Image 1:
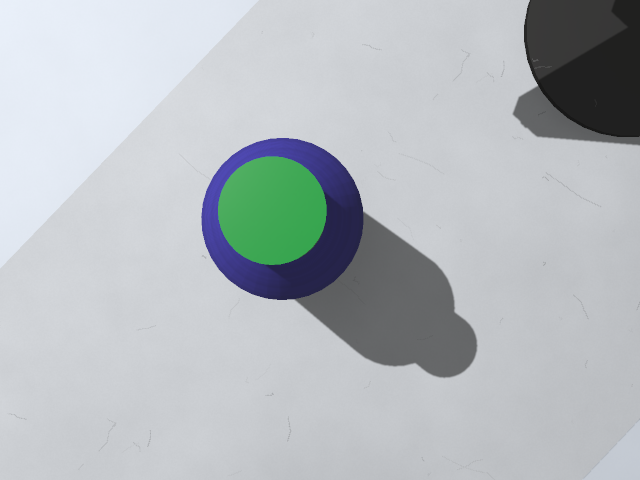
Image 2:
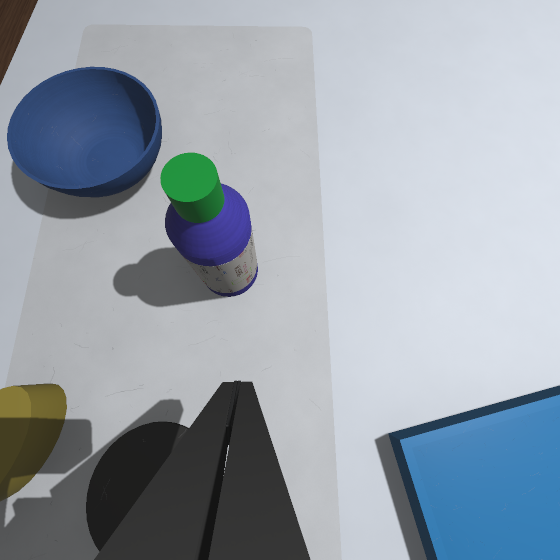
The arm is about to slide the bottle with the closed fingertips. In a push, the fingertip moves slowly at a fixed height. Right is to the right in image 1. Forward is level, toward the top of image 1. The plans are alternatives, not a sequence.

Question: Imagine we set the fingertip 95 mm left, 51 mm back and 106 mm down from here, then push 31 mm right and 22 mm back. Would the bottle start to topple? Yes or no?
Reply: No

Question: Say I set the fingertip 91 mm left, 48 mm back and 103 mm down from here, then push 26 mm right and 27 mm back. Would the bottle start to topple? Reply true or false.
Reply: false

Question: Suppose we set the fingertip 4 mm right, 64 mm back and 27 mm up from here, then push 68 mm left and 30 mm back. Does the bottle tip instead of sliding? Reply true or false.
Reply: true

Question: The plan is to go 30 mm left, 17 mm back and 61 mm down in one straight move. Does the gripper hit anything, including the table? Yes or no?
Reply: No

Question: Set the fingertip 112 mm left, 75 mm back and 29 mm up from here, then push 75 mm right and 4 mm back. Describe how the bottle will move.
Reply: It starts to tip over.
